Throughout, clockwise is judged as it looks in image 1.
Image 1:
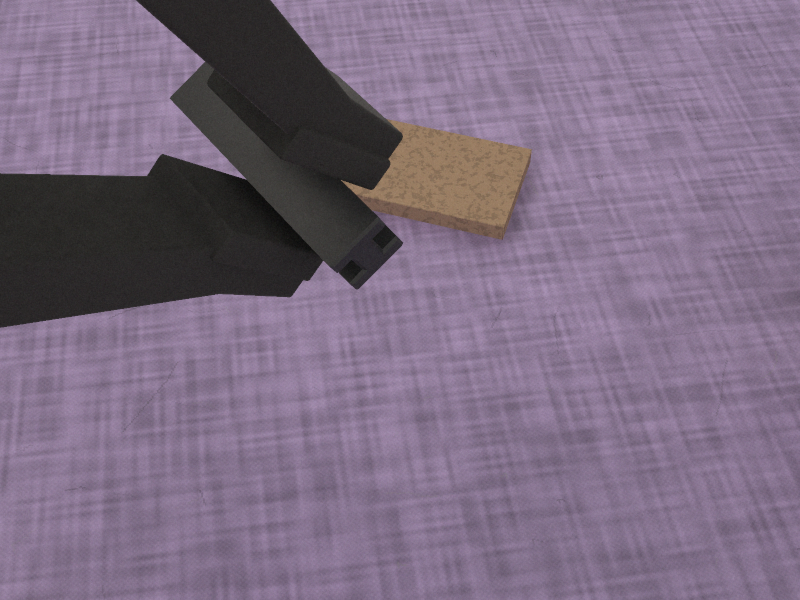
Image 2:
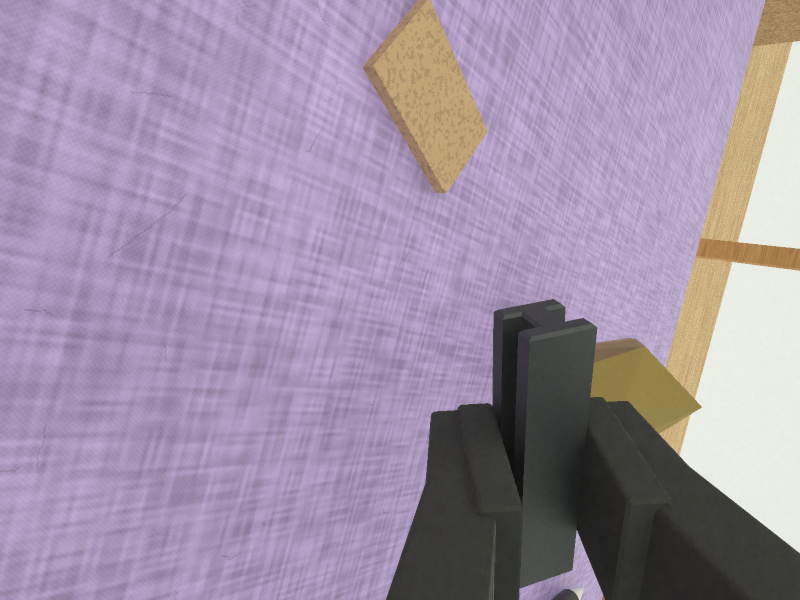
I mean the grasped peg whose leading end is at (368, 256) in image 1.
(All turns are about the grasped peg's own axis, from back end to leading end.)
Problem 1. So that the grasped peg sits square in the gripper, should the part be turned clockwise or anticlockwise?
Anticlockwise
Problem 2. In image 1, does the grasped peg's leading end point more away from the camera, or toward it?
Toward
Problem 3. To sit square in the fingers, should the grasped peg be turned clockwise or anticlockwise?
Anticlockwise
